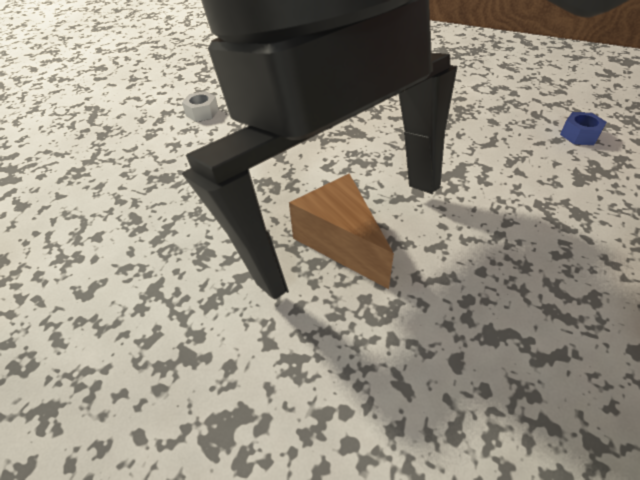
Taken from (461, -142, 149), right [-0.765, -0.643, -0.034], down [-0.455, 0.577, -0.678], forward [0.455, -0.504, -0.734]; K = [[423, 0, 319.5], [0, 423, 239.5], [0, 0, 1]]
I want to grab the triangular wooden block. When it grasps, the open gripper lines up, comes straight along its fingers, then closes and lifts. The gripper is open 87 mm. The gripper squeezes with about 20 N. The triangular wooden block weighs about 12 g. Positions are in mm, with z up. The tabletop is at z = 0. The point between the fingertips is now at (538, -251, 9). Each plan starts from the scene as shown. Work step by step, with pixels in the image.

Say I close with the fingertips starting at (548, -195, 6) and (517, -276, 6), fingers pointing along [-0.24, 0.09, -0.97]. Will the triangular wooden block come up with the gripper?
Open fingertips: (250, 306) and (423, 227)
Their height above the table: 6 mm
Way in: clear.
The fingers overlap it by 20 mm from their tips.
Width at the pads: 19 mm
Once gripped, the pads press on it about 20° from head-on.
Weight: about 12 g
Center of mass: (341, 226)
The pads can hold that.
Answer: Yes

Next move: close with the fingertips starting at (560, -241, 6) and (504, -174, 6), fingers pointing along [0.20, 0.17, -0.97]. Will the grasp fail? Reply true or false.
Open fingertips: (303, 229) and (297, 418)
Their height above the table: 6 mm
Way in: a finger hits the triangular wooden block at (328, 200).
Answer: true

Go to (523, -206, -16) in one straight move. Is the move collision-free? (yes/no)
Path of the gripper's tip: (356, 233) to (319, 349)
Height above the table: 9 mm to -16 mm
After 16 mm, a finger hits the table at (400, 216).
Answer: no

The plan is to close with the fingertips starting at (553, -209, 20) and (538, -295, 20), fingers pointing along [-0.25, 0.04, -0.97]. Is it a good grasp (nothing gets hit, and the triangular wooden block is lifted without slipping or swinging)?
Open fingertips: (263, 257) and (409, 167)
Their height above the table: 20 mm
Way in: clear.
The fingers overlap it by 6 mm from their tips.
Width at the pads: 29 mm
Once gripped, the pads press on it about 20° from head-on.
Weight: about 12 g
Center of mass: (341, 226)
The pads can hold that.
Answer: Yes
